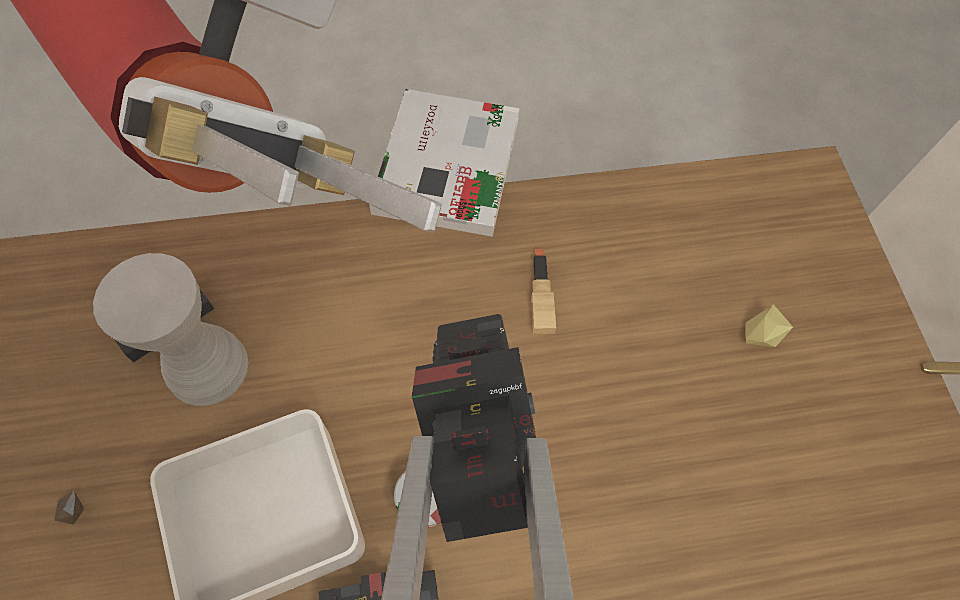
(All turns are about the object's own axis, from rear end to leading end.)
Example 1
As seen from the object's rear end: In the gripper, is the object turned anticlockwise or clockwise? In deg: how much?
anticlockwise, 12°
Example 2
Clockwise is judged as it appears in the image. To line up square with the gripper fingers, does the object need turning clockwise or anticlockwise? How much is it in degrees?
clockwise, 12°
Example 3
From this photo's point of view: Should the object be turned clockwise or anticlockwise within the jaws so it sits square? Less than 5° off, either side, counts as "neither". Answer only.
clockwise
